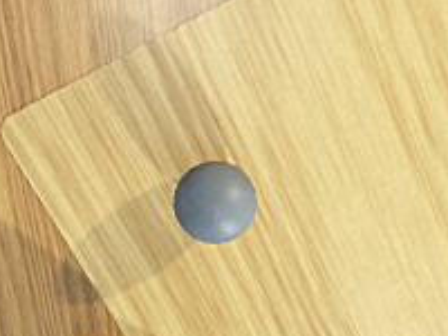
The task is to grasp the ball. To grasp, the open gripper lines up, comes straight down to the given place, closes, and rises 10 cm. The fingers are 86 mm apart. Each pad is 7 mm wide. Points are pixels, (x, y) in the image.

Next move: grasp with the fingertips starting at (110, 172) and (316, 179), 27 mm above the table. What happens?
It slips out as the fingers close.
